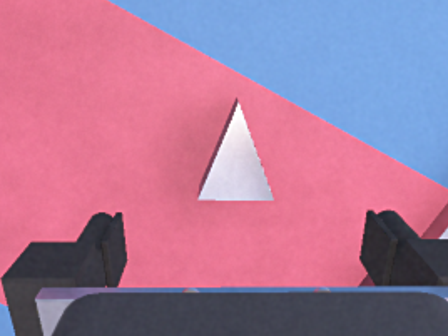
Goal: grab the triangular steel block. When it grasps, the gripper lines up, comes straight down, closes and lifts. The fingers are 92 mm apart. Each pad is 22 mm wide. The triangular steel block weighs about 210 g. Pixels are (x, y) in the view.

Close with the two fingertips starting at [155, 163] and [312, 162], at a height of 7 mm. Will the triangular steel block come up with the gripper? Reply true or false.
true
